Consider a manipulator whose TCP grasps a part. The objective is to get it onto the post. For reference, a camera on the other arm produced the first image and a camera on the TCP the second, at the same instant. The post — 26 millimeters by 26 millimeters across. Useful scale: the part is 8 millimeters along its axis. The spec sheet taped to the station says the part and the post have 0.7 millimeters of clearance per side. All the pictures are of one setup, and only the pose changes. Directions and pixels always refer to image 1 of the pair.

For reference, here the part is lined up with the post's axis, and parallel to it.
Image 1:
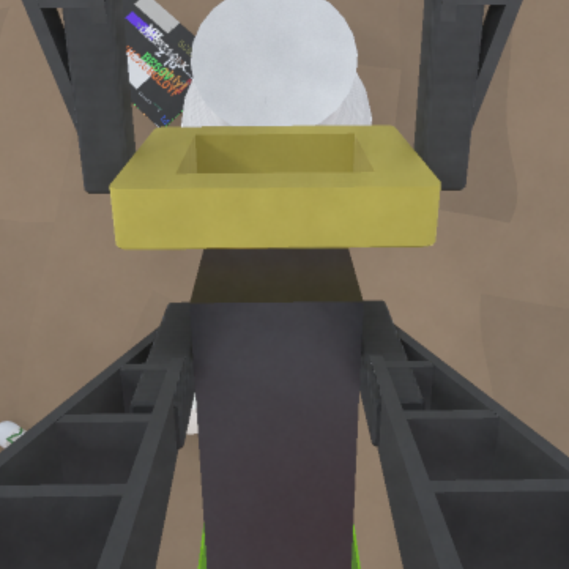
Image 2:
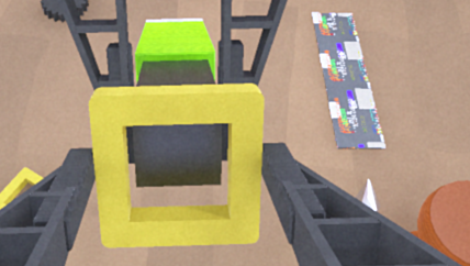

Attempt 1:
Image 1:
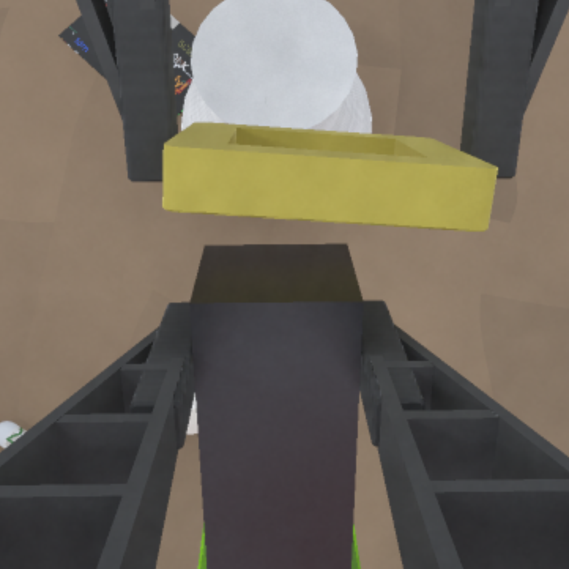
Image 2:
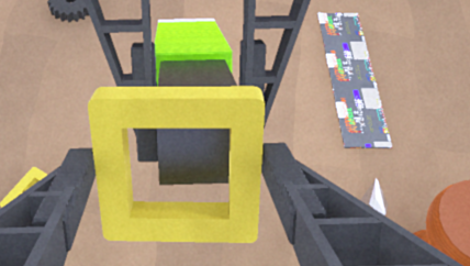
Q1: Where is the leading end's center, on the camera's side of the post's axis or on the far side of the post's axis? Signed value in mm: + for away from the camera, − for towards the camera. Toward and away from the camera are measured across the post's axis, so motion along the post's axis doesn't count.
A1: -1
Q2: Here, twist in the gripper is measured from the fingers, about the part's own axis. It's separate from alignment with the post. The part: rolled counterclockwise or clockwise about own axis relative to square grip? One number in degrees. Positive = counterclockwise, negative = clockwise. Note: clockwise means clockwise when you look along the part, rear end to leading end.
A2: 0
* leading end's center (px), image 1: (317, 194)

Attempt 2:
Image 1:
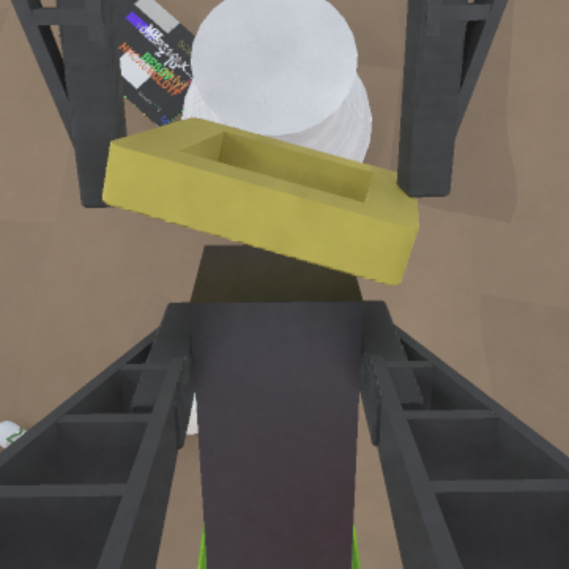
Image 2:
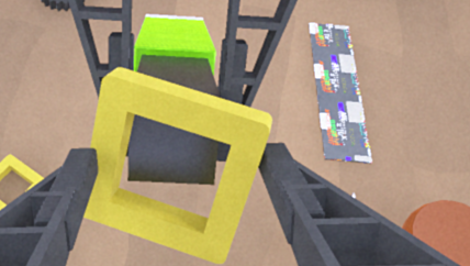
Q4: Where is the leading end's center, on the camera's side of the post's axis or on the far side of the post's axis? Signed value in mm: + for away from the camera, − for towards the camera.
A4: 2
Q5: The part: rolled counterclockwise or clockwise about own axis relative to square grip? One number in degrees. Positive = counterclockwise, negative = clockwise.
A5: -15
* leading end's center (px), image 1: (273, 212)

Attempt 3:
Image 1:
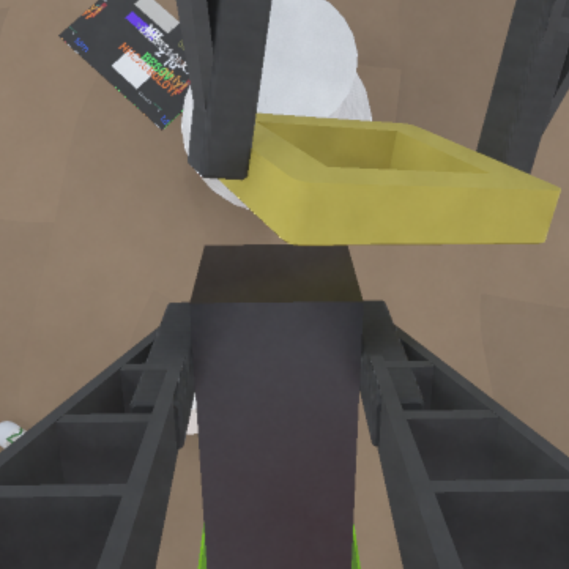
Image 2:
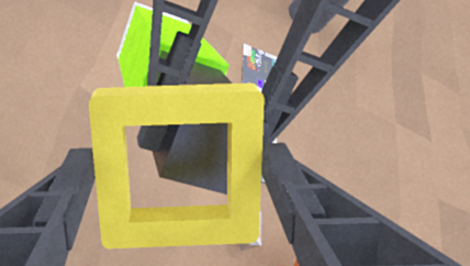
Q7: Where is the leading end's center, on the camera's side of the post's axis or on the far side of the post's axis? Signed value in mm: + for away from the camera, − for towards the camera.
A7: 3
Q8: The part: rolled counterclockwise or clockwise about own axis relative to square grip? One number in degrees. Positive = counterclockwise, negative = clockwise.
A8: 0
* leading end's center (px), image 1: (357, 197)

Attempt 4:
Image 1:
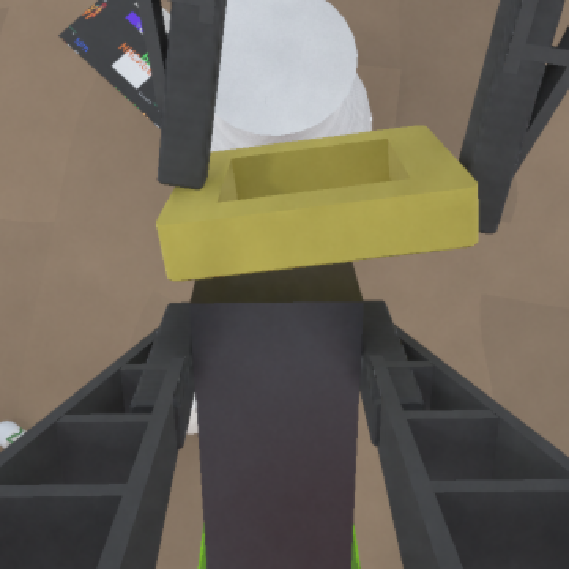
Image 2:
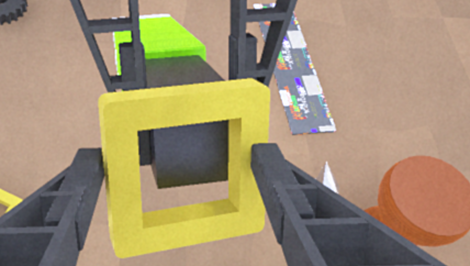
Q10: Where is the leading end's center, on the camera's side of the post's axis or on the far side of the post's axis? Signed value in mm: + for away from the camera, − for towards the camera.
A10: 1
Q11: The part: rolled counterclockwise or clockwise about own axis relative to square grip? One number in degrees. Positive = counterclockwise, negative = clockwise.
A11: 0
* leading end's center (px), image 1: (316, 217)
